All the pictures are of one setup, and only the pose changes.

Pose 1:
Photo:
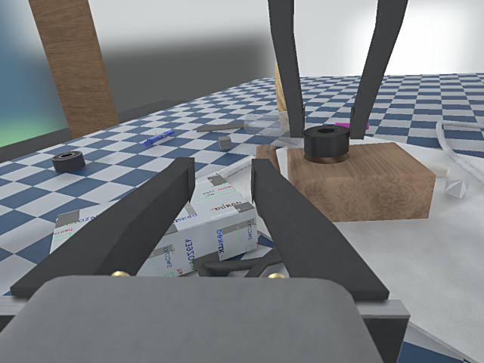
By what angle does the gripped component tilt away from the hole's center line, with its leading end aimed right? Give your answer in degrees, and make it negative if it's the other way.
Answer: 2
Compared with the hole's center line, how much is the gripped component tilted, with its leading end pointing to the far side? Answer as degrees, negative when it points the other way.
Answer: 0

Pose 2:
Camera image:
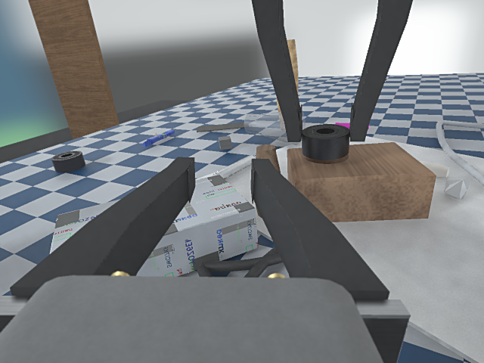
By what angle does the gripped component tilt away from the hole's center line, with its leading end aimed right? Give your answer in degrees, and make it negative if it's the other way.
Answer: 1
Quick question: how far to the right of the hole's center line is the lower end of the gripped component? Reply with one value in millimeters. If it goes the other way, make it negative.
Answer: -1
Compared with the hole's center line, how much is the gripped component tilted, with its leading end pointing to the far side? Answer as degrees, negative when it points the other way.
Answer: 2

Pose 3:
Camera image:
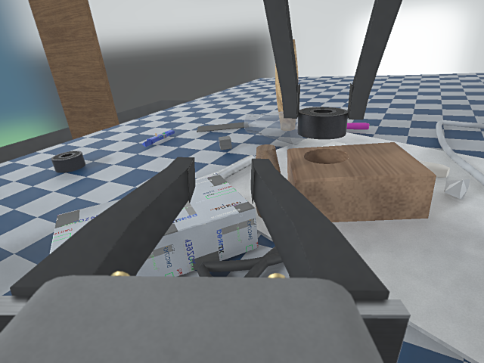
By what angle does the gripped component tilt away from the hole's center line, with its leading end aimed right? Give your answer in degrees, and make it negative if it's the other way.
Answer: -2
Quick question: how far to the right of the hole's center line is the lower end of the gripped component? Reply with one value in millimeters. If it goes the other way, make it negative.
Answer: -4
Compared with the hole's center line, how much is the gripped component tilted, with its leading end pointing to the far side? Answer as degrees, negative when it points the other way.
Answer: -2

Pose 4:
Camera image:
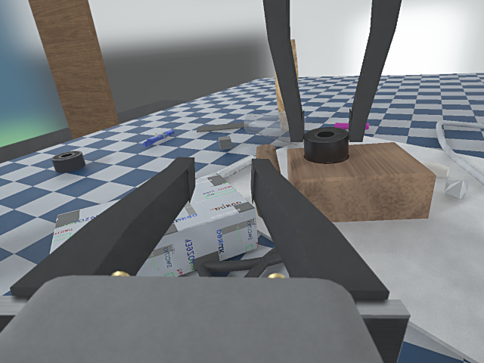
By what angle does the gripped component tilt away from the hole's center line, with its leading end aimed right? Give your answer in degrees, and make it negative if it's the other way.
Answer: 3
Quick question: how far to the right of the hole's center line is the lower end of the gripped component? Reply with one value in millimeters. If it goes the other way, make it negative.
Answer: 0
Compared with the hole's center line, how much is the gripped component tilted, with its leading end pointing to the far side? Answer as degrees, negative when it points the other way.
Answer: 4

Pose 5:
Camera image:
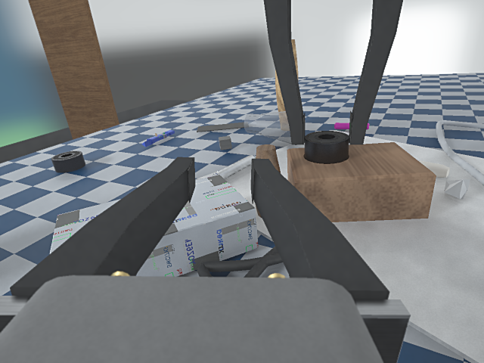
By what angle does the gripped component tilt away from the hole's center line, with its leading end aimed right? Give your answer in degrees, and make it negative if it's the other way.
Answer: 0
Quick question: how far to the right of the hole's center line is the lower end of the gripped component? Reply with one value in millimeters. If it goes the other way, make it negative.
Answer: 0
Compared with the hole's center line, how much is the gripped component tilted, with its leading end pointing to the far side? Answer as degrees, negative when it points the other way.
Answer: 0

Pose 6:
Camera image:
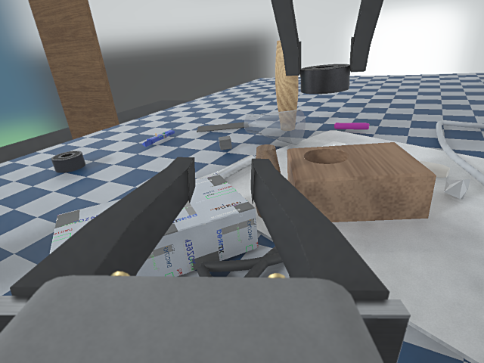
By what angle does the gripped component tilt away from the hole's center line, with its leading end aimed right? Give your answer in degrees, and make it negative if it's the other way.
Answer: 1
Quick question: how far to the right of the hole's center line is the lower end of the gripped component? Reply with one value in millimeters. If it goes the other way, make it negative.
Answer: -3
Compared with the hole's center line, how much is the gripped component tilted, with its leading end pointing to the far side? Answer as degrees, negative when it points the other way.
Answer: 0

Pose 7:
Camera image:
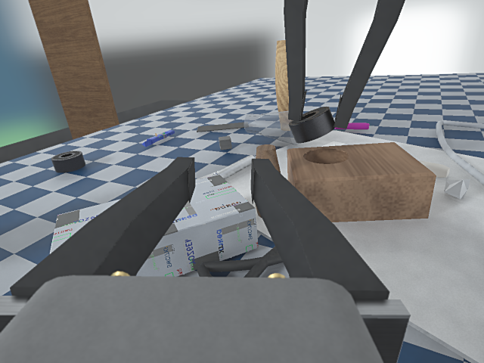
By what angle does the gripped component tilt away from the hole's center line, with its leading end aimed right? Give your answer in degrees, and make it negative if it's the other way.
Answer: 21
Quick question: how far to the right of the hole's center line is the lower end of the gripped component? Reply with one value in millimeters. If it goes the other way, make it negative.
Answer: -10
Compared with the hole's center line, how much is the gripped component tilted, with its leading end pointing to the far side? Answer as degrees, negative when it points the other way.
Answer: -1
